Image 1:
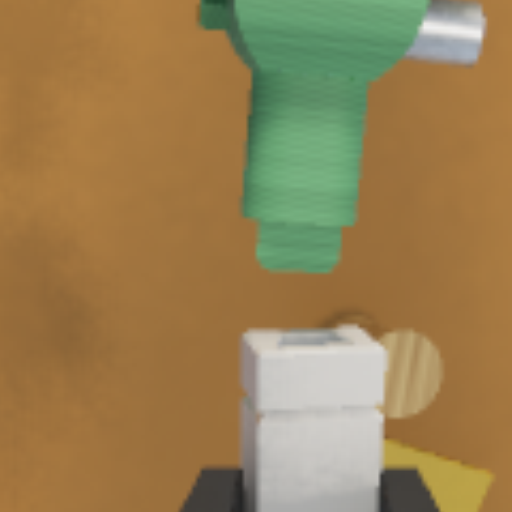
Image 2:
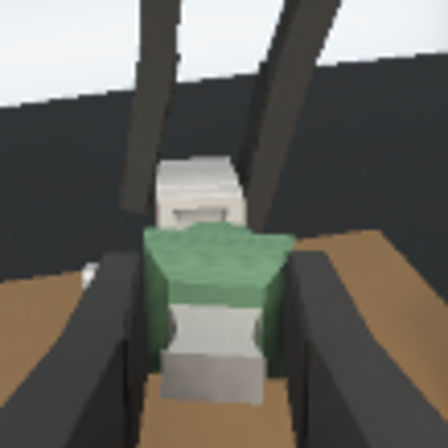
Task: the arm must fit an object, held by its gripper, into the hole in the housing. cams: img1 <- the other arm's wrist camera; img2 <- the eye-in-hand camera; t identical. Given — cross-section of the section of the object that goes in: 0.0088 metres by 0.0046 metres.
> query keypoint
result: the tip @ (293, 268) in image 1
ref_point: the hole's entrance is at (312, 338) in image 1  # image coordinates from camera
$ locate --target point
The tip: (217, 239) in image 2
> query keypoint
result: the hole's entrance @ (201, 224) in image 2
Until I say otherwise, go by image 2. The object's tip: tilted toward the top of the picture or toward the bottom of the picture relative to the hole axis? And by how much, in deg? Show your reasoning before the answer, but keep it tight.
Tip at (217, 239)
50 mm back along its center line: (213, 368)
If it were straight, that would be at (248, 355)
The difference has a component of 12.8 px toward the bottom of the picture
At about 8.49 px/mm, that's 12.8 / 8.49 = 1.5 mm
Its rear end leans asin(1.5 / 50) = 2° that way, so its tip points toward the top of the picture
So: Up, 2°
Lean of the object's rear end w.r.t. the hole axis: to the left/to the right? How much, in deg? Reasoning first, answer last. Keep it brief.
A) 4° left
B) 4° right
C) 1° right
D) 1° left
Tip at (217, 239)
50 mm back along its center line: (213, 368)
If it were straight, that would be at (248, 355)
The difference has a component of 35.1 px to the left
At about 9.09 px/mm, that's 35.1 / 9.09 = 3.9 mm
Its rear end leans asin(3.9 / 50) = 4° that way, so its tip points to the right
So: A
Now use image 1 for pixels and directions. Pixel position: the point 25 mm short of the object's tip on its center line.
(314, 35)
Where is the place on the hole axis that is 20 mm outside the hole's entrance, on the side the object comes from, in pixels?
(315, 155)
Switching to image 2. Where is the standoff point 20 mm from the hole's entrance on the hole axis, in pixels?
(209, 258)
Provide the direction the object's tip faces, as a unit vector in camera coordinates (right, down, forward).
[0.01, -0.32, 0.95]
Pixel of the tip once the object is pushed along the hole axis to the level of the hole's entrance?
(214, 226)
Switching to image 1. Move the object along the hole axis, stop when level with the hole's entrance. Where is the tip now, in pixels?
(292, 338)
